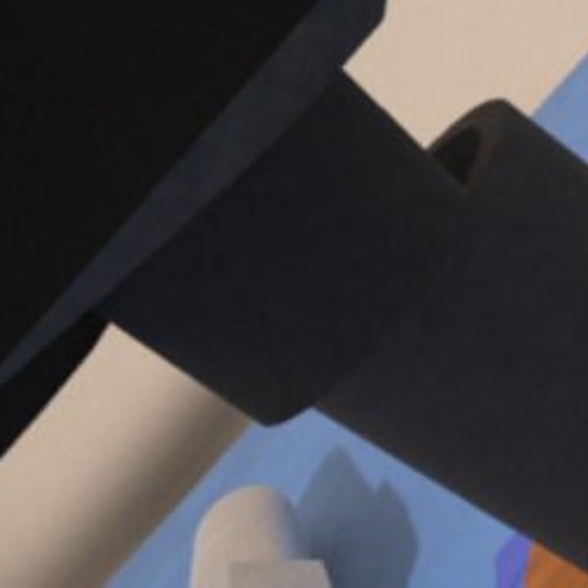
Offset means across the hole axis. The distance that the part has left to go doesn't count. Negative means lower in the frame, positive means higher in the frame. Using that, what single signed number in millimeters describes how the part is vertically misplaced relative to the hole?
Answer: -6.2 mm
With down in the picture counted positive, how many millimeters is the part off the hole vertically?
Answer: 6.2 mm
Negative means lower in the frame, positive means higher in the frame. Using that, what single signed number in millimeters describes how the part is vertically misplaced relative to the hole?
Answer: -6.2 mm
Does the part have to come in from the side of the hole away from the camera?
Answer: No
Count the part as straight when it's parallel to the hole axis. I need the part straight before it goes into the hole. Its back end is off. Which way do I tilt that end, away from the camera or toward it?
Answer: Away from the camera.
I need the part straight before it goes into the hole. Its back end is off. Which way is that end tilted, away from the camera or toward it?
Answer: Toward the camera.
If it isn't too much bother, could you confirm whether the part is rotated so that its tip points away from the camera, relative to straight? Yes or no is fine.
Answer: Yes
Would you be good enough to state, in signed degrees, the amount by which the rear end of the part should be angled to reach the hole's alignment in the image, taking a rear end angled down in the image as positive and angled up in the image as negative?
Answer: +6°
